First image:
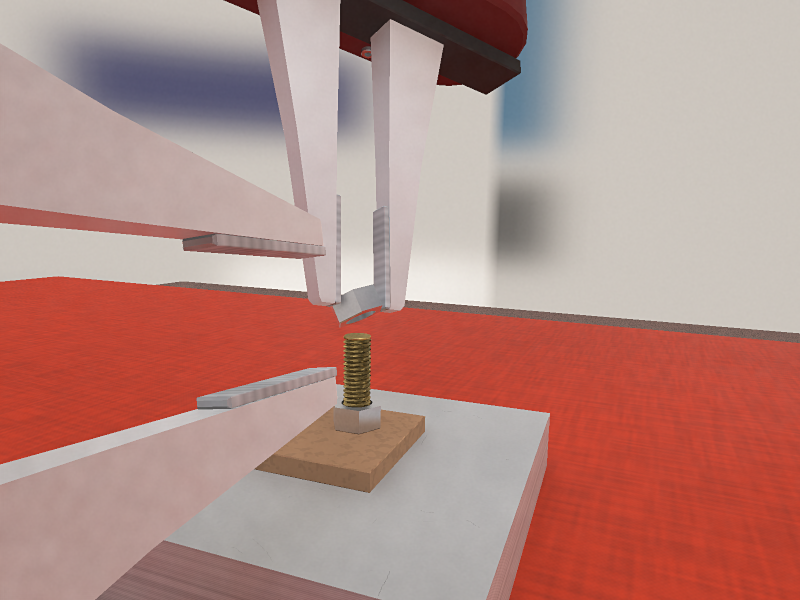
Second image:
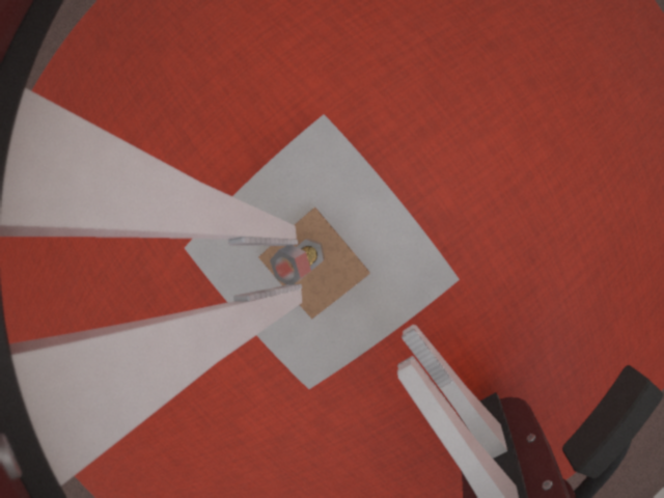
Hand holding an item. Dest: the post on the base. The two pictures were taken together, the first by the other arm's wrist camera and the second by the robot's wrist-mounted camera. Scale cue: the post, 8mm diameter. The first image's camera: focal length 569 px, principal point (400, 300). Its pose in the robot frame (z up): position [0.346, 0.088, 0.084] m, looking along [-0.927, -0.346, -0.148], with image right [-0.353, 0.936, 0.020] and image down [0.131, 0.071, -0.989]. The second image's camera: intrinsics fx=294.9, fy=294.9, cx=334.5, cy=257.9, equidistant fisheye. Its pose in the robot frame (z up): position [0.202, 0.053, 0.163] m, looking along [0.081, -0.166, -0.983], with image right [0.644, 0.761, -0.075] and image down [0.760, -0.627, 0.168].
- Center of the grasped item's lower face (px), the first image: (360, 317)
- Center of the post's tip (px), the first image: (357, 335)
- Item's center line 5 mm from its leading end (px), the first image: (354, 301)
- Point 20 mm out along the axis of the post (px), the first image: (358, 264)
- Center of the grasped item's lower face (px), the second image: (296, 262)
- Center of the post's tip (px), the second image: (300, 262)
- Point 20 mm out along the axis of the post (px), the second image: (288, 274)
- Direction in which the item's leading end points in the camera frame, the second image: [0.52, -0.36, 0.78]
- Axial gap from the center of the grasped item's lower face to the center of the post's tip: 5.0 mm
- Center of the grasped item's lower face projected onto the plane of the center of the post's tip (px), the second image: (298, 259)
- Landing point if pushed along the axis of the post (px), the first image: (360, 334)
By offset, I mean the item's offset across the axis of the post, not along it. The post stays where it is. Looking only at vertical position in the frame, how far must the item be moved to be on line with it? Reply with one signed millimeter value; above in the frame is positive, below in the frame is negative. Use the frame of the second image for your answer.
-1.3 mm
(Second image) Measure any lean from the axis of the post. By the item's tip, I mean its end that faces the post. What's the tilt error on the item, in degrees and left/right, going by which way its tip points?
26.9° right
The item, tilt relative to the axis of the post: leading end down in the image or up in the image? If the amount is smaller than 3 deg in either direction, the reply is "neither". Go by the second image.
Up
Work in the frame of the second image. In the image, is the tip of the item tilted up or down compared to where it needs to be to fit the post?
up
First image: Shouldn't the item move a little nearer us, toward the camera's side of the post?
Yes
